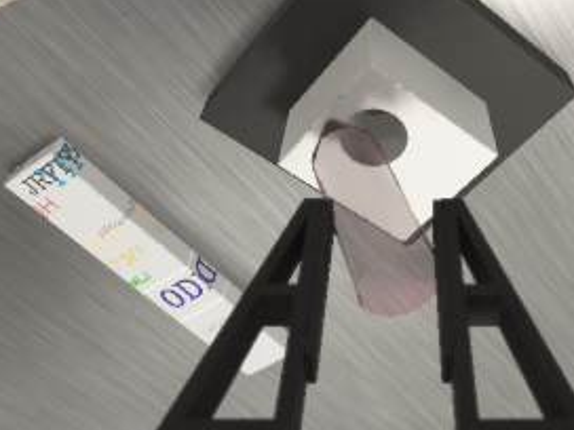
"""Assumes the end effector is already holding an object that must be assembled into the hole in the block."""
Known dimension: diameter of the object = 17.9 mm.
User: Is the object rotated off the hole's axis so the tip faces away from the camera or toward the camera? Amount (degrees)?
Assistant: 2 deg away
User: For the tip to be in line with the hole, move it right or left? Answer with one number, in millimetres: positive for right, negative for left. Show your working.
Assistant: Tip at [332, 125], hole at [373, 138]
Gap along the axis ≈ 3.0 mm
Pushed straight in, it lands at [333, 119]
Its miss has a component of 41.8 px left
Scale that way ≈ 3.6 px/mm
Offset = 41.8 / 3.6 = 11.6 mm
Answer: 11.6
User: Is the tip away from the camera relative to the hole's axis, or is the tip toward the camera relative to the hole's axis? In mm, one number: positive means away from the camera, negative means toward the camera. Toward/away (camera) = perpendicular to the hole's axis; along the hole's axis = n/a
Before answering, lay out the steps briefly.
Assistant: Tip at [332, 125], hole at [373, 138]
Gap along the axis ≈ 3.0 mm
Pushed straight in, it lands at [333, 119]
Its miss has a component of 16.1 px toward the camera
Scale that way ≈ 3.01 px/mm
Offset = 16.1 / 3.01 = 5.3 mm
Answer: -5.3
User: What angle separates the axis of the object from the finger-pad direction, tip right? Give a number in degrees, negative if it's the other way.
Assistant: -17
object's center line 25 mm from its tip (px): [354, 177]
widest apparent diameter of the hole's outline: 69 px
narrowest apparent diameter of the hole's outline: 57 px
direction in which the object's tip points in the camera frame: [-0.30, -0.51, 0.81]
